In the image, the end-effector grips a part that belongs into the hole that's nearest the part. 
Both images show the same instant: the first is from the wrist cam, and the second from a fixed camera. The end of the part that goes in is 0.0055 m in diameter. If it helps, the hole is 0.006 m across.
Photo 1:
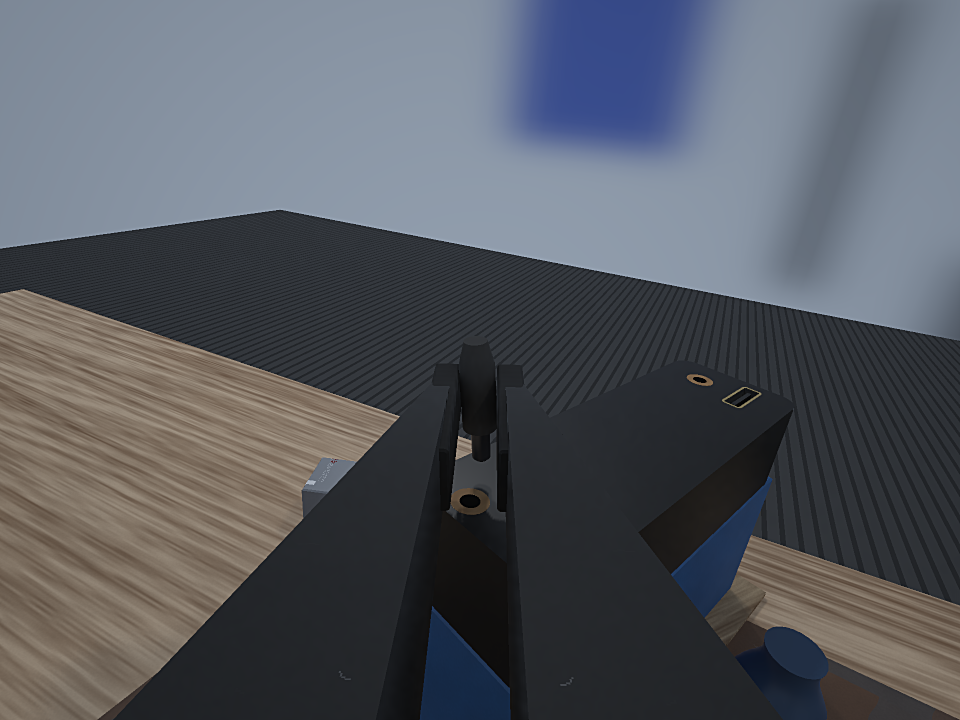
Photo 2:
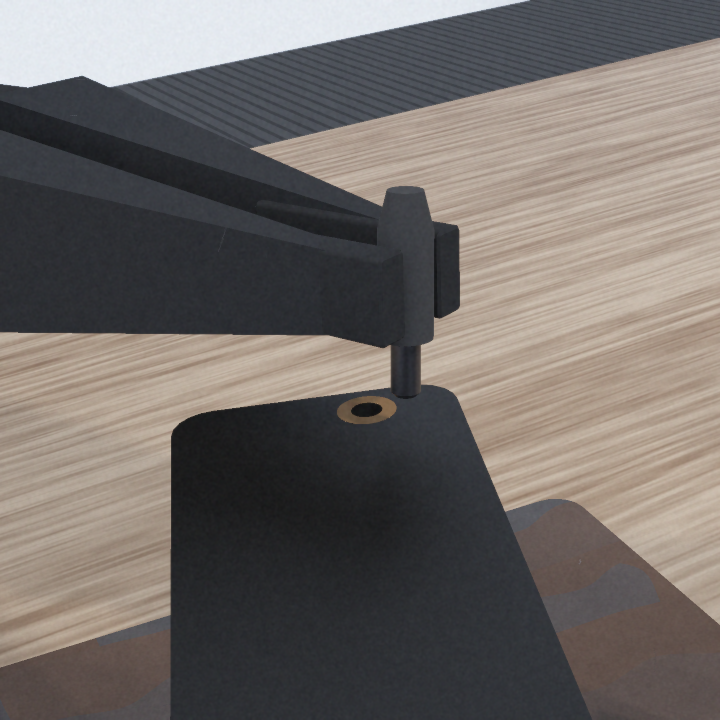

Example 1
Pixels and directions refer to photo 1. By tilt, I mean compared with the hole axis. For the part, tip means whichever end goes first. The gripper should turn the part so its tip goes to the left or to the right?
So the tip goes to the left.
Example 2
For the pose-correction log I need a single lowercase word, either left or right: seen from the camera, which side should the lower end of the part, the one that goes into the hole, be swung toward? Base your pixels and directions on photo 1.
left
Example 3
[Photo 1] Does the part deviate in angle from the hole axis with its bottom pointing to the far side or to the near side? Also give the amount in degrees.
Far side, 1°
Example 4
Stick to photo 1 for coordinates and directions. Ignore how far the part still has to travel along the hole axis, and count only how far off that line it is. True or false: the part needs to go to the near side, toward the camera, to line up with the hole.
True
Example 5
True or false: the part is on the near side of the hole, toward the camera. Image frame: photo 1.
False
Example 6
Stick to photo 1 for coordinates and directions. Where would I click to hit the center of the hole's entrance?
x=470, y=501
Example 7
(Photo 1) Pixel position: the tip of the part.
x=481, y=458
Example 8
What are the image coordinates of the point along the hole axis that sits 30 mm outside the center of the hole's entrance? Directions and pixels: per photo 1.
x=479, y=409
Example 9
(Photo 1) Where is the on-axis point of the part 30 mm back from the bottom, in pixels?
x=476, y=367
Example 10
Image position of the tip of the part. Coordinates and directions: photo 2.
x=405, y=395
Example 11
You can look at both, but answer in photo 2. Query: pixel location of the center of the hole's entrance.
x=366, y=409
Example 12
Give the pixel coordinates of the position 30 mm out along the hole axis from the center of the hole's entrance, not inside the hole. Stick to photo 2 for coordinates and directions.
x=352, y=262
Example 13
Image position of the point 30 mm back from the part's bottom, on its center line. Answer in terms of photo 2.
x=405, y=234
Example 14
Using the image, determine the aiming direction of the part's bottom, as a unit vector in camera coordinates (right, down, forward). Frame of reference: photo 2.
[0.01, 0.95, 0.33]
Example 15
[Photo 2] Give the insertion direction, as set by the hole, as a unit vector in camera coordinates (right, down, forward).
[0.09, 0.90, 0.43]
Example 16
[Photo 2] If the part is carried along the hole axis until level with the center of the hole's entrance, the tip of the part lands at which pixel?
x=408, y=428
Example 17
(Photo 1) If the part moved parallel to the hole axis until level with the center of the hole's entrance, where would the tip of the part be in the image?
x=479, y=477
